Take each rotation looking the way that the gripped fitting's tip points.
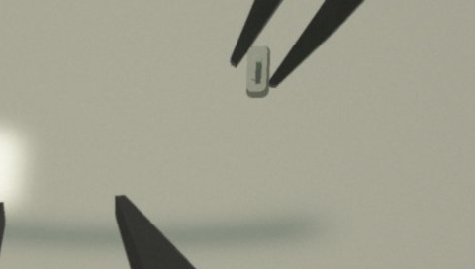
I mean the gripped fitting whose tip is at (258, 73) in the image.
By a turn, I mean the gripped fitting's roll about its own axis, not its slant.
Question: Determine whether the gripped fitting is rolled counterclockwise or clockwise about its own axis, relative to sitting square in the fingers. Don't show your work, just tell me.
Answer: clockwise
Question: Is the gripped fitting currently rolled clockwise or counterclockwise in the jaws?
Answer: clockwise
